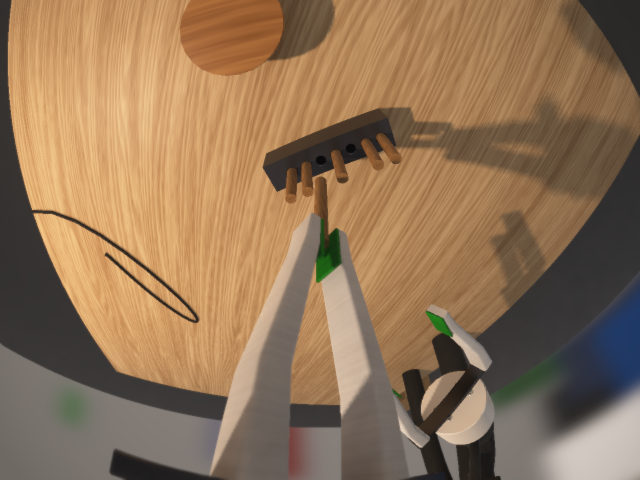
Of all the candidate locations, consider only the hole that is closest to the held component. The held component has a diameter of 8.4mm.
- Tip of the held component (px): [320, 181]
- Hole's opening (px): [321, 160]
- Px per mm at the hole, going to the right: 1.2
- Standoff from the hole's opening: 38 mm

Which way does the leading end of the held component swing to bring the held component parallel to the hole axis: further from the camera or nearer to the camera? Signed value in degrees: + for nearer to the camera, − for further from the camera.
+1

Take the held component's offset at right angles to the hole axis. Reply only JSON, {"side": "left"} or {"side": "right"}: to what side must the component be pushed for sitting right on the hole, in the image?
{"side": "right"}

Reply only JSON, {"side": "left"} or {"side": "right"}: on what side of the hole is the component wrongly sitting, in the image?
{"side": "left"}

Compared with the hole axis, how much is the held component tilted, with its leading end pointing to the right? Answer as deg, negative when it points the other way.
+4
